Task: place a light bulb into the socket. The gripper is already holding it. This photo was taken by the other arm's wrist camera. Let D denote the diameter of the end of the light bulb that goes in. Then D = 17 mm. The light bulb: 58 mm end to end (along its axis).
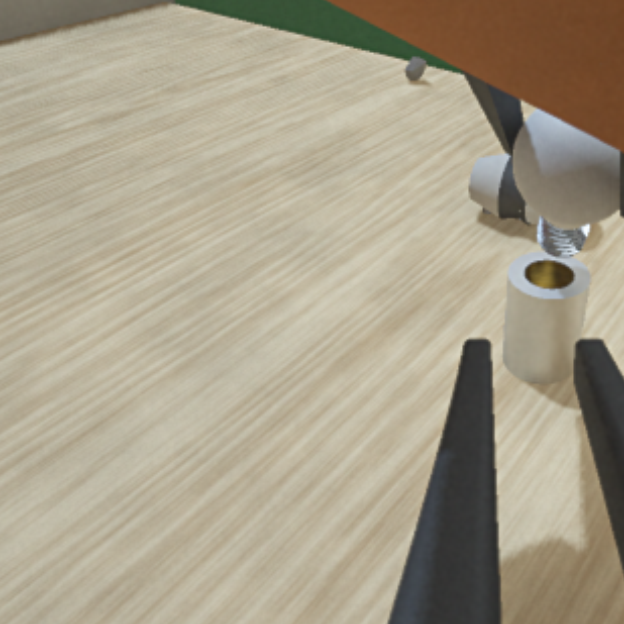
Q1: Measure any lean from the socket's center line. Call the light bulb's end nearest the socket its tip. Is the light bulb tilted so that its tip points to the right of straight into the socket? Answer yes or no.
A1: no
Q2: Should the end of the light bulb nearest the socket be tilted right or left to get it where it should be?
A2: right
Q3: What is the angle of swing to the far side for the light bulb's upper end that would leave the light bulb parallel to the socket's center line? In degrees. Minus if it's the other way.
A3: 22
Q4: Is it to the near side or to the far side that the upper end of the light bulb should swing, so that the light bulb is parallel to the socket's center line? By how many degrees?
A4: far side, 22°
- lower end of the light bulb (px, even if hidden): (561, 239)
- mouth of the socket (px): (549, 274)
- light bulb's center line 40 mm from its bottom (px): (577, 158)
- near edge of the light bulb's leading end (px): (558, 257)
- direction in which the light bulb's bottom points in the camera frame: [0.00, 0.49, 0.87]
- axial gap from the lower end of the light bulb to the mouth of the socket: 13.0 mm
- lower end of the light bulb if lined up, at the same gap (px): (552, 243)
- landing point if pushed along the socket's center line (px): (557, 269)
